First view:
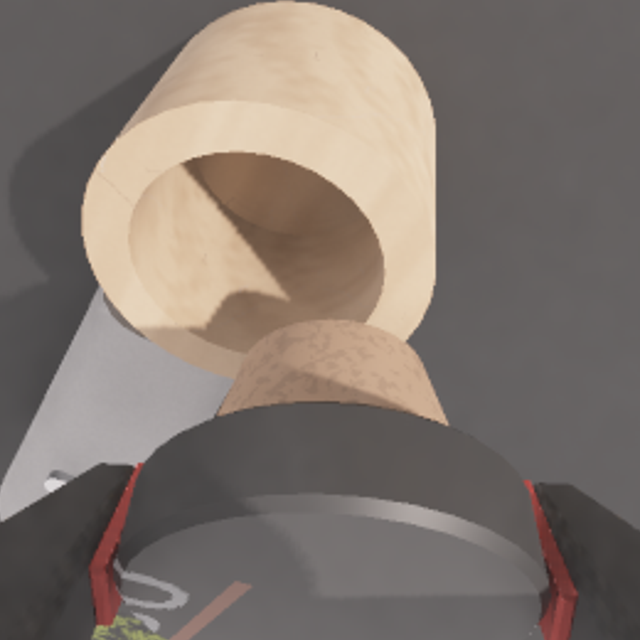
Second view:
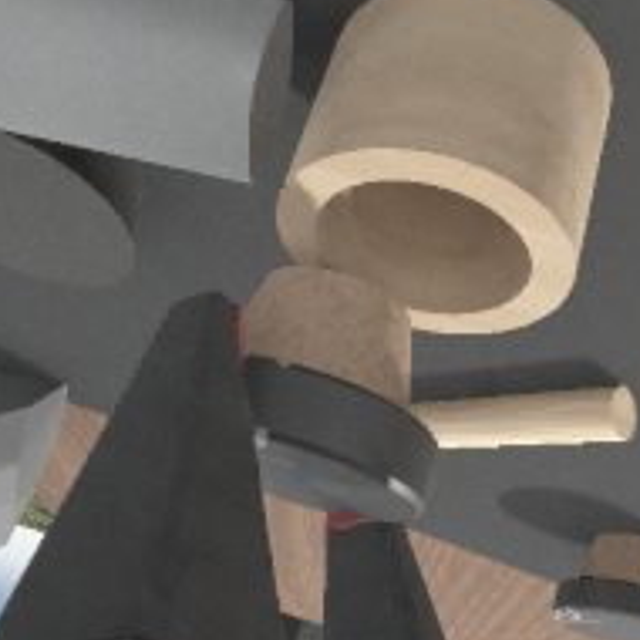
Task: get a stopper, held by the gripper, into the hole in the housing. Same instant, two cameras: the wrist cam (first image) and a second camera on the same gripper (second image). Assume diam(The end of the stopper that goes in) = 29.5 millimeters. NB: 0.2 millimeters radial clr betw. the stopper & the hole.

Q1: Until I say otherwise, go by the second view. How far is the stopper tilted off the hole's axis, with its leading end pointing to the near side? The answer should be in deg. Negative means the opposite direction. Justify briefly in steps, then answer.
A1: Leading end at (337, 305)
20 mm back along its center line: (298, 426)
If it were straight, that would be at (299, 421)
The difference has a component of 5.4 px to the far side
At about 2.47 px/mm, that's 5.4 / 2.47 = 2.2 mm
Its back end leans asin(2.2 / 20) = 6° that way, so its leading end points to the near side
So: 6

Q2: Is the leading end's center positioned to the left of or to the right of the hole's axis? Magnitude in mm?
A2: Left, 9.2 mm

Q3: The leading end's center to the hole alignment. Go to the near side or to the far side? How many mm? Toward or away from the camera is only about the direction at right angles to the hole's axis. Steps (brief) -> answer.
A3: The second view: leading end at (337, 305), hole at (420, 253)
The first view: leading end at (332, 382), hole at (254, 266)
Let g be the gap along the axis, d the offset away from the second view's camera, and s the offset to the right in the second view
s ≈ -9.2 mm
In the second view it looks 10.6 mm out along the axis: 0.83 g + 0.55 d + 0.02 s = 10.6
In the first view it looks 13.9 mm across the axis (right is positive): 0.98 d + 0.2 s = 13.9
Solving: g = 2.3 mm, d = 16.1 mm
So: Near side, 16.1 mm
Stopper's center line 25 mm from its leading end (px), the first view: (327, 584)
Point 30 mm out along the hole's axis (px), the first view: (178, 497)
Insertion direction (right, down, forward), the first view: [0.16, -0.64, 0.75]
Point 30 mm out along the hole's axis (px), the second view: (362, 452)
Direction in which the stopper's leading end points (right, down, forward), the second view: [0.29, -0.92, 0.27]
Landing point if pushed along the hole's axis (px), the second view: (341, 292)
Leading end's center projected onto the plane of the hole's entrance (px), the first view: (334, 368)

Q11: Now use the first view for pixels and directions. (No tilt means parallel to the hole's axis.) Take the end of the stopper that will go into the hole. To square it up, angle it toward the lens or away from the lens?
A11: Away from the lens
